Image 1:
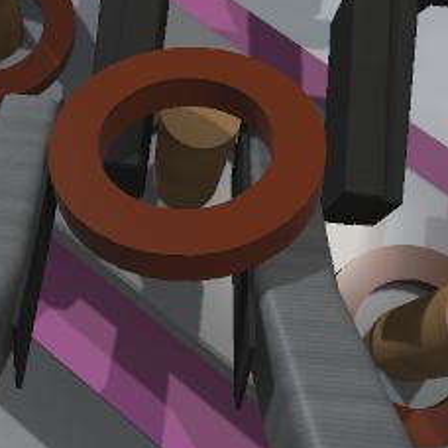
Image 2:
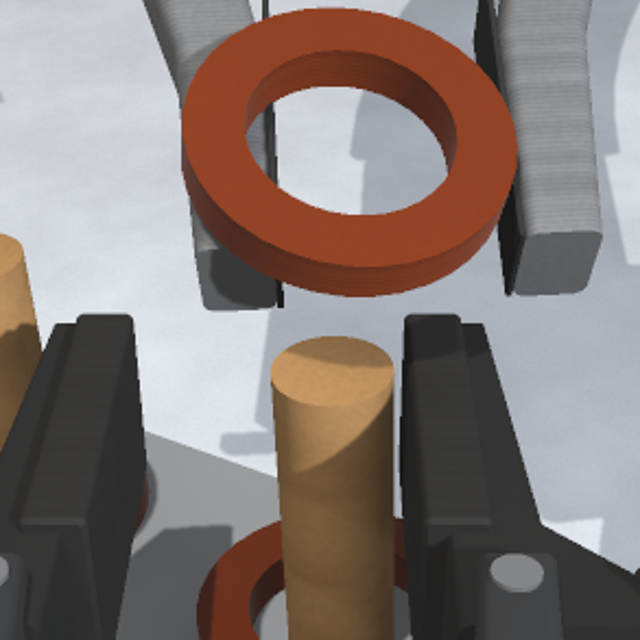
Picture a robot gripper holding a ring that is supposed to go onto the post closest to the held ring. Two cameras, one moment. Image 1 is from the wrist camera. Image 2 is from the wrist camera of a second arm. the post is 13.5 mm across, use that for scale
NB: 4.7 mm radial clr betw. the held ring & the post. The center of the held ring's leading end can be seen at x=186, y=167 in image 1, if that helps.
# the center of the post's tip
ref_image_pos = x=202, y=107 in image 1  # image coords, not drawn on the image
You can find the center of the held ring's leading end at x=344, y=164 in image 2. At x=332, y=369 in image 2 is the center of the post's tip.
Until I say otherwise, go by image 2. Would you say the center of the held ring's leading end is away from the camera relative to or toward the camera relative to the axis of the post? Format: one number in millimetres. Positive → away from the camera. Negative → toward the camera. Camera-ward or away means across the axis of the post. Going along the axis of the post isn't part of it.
15.2
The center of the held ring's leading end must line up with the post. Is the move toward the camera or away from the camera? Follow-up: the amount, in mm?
Toward, 15.2 mm
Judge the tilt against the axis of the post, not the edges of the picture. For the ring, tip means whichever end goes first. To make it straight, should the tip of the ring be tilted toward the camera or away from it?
The tip should be tilted 24° toward the camera.
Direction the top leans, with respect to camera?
Toward the camera.
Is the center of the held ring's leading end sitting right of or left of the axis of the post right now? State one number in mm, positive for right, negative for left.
2.1
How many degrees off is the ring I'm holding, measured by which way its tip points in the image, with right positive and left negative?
-8°
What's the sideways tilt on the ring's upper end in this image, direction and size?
Right, 8°
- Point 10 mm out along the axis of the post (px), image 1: x=208, y=84
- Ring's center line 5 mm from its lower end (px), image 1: x=185, y=142
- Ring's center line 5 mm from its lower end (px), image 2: x=350, y=133
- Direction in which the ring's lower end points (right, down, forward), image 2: [-0.12, 0.48, 0.87]
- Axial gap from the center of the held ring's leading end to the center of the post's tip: 17.0 mm
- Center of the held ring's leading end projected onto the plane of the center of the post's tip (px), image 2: x=348, y=295
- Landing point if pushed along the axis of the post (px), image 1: x=179, y=198
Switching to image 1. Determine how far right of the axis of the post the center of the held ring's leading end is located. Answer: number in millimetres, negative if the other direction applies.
-0.2
